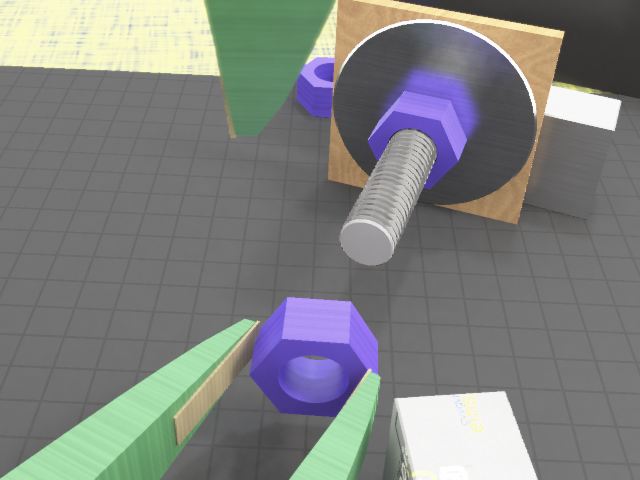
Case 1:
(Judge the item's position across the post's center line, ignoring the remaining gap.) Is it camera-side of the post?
No.

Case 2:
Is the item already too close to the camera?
No

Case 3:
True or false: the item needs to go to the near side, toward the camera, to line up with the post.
True

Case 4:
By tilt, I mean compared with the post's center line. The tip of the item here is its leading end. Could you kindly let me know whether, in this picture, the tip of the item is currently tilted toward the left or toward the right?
The tip is tilted toward the left.

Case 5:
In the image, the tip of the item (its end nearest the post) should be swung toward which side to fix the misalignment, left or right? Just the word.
right

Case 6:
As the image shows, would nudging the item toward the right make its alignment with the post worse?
No

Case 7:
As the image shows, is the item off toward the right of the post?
No
